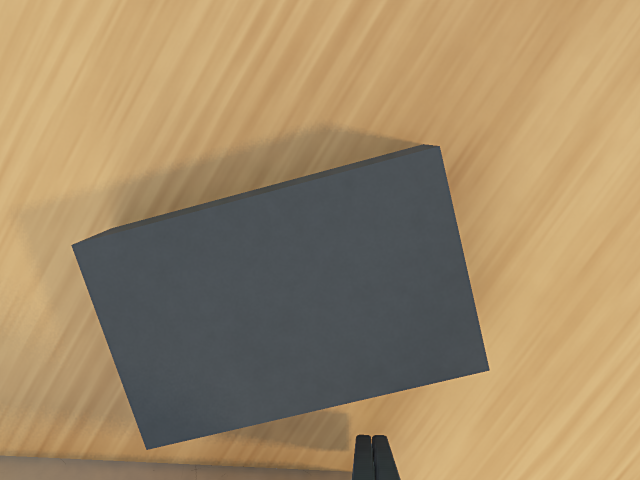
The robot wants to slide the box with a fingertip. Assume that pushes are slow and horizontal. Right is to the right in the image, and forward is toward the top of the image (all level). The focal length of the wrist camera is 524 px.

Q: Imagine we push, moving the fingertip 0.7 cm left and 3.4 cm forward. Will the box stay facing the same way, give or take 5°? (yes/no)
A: no
